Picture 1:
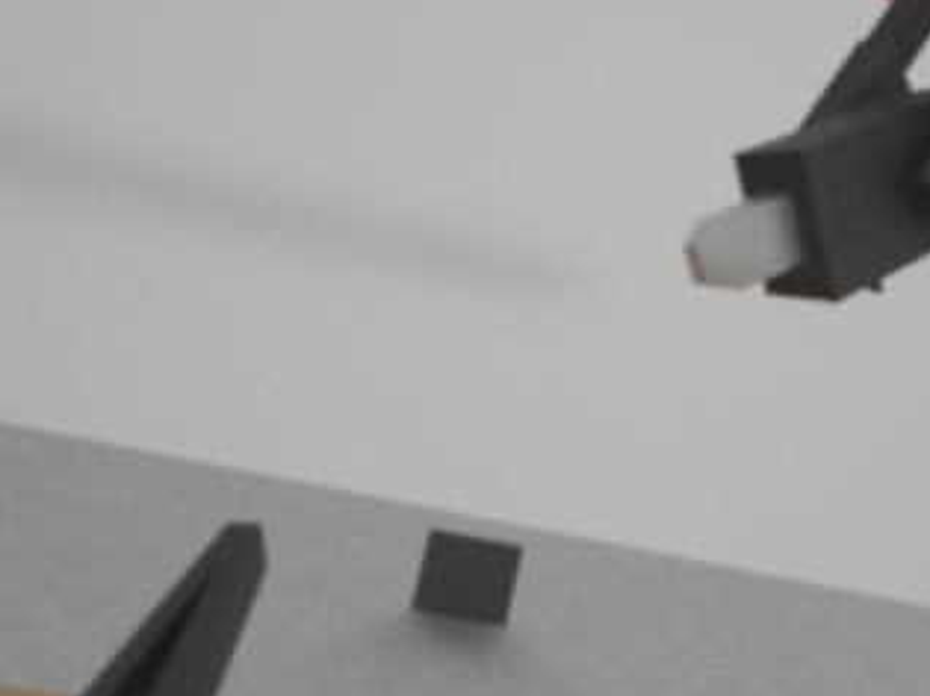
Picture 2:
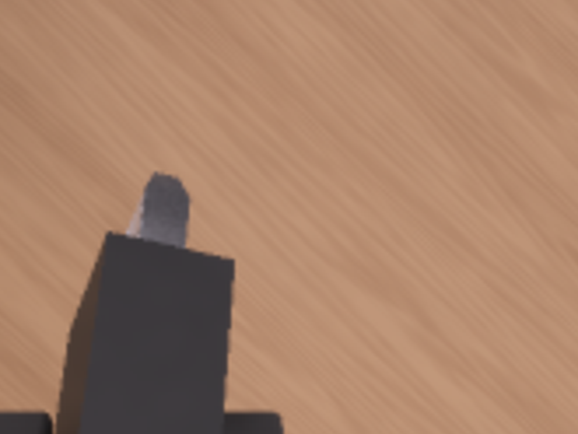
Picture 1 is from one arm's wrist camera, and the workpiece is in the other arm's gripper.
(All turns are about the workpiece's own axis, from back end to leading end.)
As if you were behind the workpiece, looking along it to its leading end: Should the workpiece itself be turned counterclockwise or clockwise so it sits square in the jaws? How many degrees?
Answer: counterclockwise, 16°
